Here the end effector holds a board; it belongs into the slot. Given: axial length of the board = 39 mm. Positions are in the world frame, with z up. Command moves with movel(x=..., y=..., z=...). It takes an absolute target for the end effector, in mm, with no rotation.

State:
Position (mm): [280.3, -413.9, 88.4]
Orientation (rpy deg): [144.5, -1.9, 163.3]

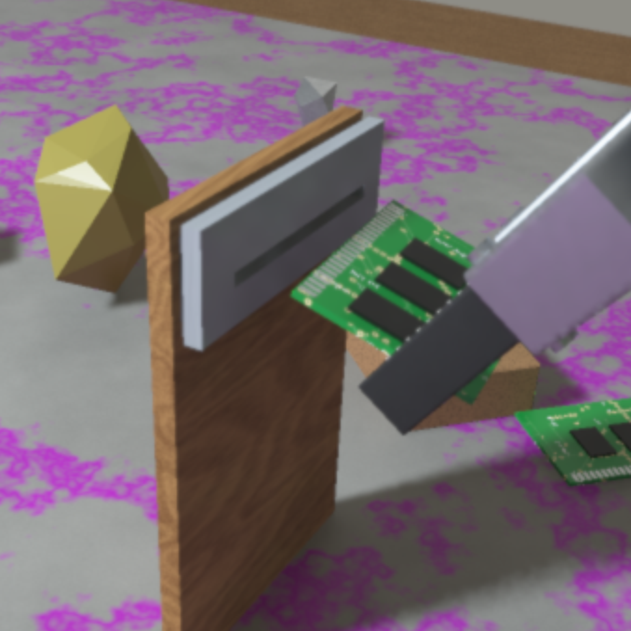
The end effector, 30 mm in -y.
movel(x=280.3, y=-443.9, z=88.4)

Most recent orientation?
[144.5, -1.9, 163.3]
